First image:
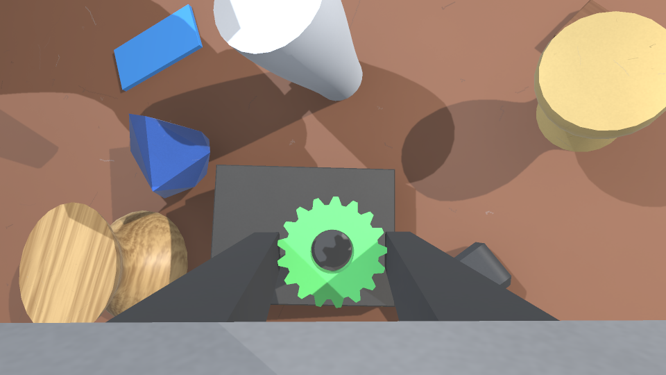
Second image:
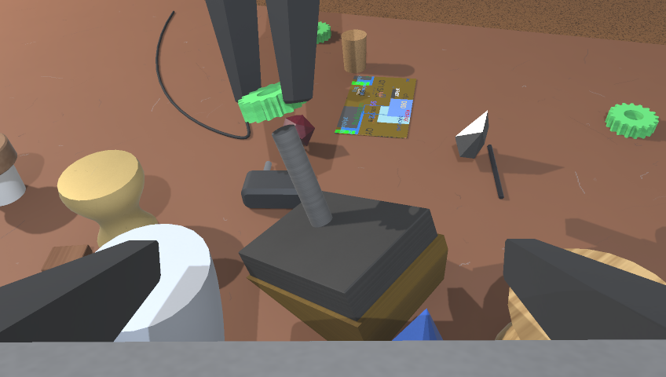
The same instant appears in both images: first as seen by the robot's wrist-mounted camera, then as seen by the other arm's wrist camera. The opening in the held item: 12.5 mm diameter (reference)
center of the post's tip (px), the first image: (332,248)
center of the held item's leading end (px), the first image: (331,249)
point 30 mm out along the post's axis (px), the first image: (336,248)
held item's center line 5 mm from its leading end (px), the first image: (332,250)
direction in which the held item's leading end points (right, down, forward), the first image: [-0.01, 0.09, 1.00]
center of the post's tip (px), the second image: (283,130)
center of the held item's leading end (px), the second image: (276,109)
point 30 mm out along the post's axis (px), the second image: (258,72)
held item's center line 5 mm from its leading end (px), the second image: (272,100)
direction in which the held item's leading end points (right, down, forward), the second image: [0.29, 0.87, 0.41]
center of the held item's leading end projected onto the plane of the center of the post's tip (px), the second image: (284,129)
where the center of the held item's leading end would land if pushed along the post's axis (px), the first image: (330,249)
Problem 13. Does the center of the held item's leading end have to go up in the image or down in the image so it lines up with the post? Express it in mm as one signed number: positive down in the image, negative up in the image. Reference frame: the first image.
-0.4
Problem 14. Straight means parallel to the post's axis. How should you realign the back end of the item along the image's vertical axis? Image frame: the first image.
Tilt it up
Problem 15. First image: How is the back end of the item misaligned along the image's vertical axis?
Tilted down
